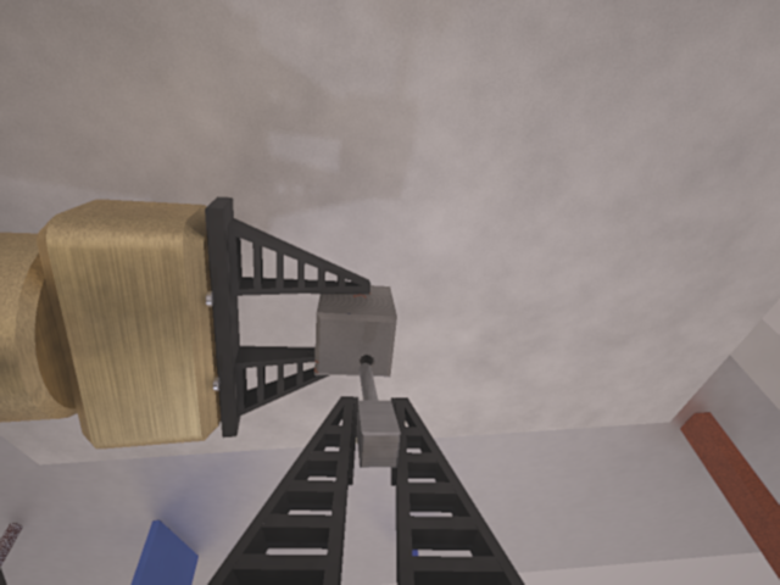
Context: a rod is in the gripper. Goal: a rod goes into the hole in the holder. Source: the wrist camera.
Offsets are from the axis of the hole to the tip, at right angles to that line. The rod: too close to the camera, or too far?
Too close
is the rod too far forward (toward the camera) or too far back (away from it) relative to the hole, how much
too far forward, 1.4 mm
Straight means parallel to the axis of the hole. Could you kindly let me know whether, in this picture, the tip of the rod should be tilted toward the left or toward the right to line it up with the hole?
The tip should be tilted toward the right.
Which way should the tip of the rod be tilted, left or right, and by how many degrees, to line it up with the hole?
Right, 3 degrees
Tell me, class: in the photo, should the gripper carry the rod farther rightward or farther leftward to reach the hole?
It should carry it farther rightward.
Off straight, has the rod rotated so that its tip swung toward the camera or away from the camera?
Away from the camera
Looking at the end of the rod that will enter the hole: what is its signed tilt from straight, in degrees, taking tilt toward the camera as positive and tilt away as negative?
-12°
